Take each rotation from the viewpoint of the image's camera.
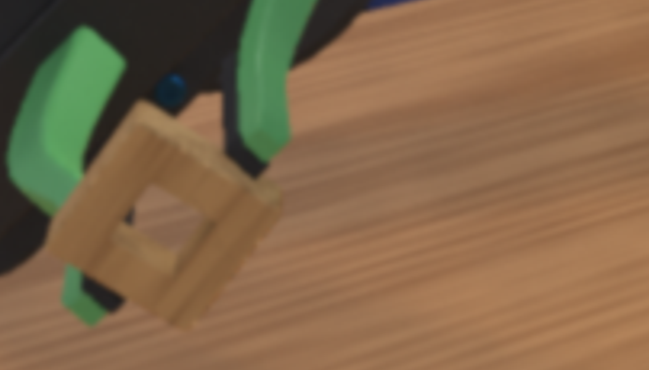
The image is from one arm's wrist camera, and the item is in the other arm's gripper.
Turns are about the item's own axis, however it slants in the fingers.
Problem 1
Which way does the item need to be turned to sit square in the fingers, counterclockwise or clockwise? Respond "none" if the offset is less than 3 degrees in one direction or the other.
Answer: clockwise
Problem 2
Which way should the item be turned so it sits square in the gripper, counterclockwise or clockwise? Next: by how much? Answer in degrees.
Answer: clockwise, 10 degrees
